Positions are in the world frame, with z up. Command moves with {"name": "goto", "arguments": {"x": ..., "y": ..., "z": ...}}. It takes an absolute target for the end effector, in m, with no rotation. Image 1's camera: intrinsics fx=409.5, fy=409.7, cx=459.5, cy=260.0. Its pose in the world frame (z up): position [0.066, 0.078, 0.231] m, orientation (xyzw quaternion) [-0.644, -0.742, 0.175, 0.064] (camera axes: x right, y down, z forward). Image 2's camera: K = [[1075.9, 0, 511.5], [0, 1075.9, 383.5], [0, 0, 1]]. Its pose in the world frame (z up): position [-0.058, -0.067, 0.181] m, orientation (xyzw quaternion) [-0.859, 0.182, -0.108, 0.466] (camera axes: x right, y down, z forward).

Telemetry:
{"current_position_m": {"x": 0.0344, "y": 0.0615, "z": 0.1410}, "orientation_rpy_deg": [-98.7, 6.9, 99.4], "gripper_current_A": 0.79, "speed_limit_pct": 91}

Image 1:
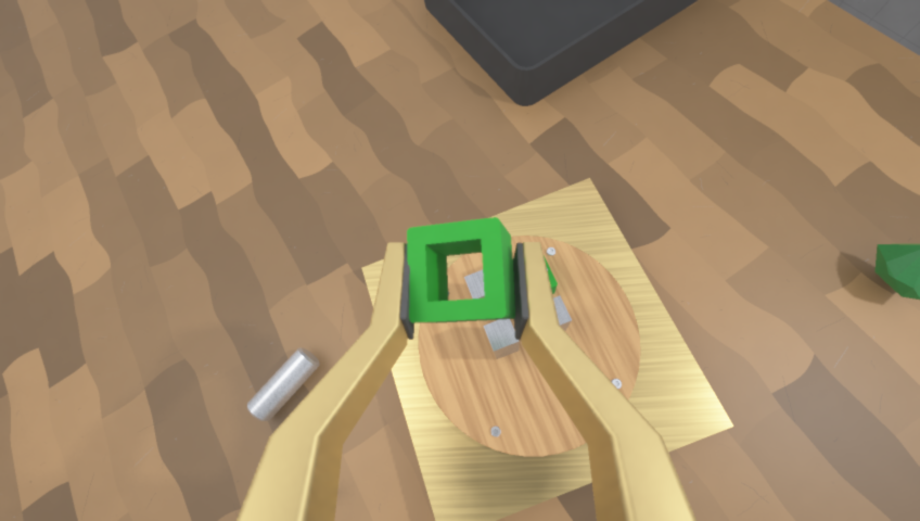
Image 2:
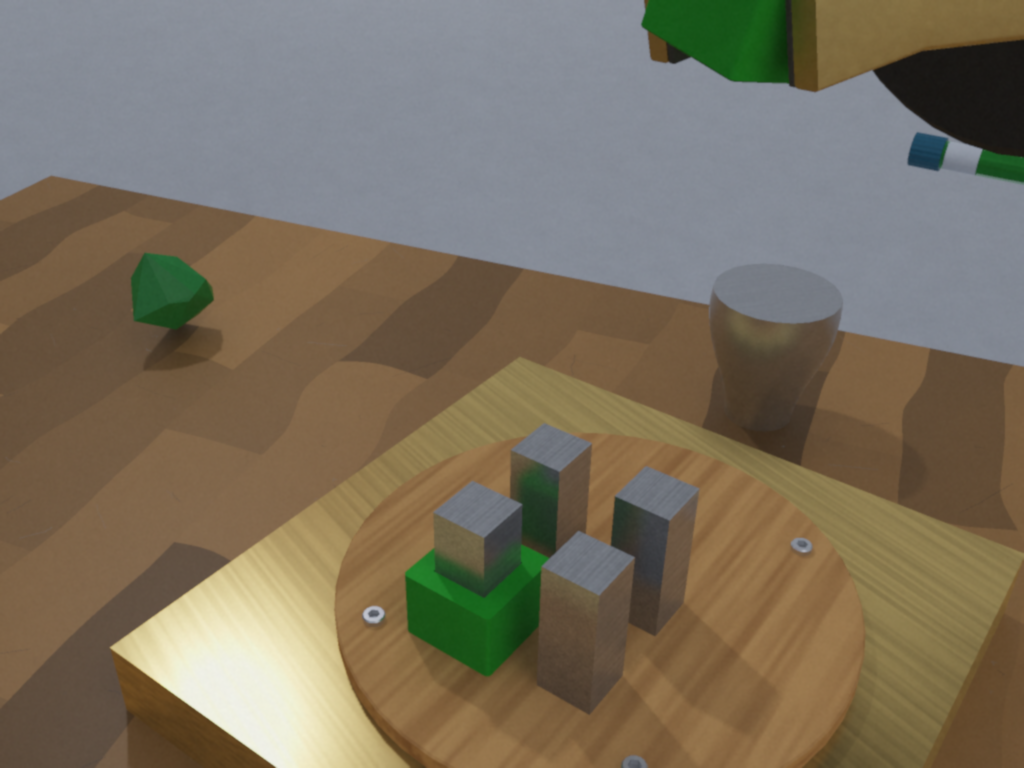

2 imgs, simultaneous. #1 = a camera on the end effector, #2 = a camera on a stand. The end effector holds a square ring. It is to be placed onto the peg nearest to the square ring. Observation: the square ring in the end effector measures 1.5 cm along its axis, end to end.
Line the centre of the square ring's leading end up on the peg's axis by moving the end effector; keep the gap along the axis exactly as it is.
{"name": "goto", "arguments": {"x": 0.0325, "y": 0.0652, "z": 0.1410}}
